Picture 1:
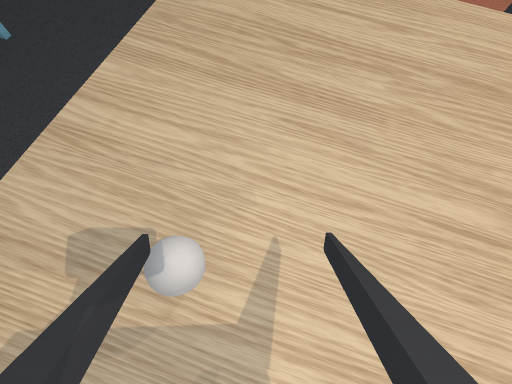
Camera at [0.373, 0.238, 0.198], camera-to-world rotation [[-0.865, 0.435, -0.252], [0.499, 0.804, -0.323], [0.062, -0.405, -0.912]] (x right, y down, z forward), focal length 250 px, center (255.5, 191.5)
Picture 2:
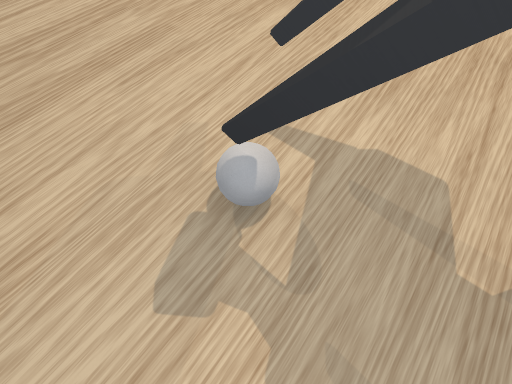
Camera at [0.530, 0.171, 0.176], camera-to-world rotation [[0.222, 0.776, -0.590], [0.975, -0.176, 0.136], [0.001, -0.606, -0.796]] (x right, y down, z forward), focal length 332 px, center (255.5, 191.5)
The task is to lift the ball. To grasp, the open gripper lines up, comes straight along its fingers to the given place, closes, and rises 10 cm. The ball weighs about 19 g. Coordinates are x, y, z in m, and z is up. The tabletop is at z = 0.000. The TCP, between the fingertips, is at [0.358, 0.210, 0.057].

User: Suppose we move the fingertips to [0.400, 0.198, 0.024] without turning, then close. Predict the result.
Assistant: It's held firmly, and lifts cleanly.

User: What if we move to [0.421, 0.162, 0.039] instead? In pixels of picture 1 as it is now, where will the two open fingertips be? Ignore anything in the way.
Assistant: [32, 231] and [194, 230]

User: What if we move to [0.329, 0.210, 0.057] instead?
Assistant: [197, 218] and [361, 218]

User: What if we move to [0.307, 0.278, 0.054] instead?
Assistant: [290, 309] and [466, 304]
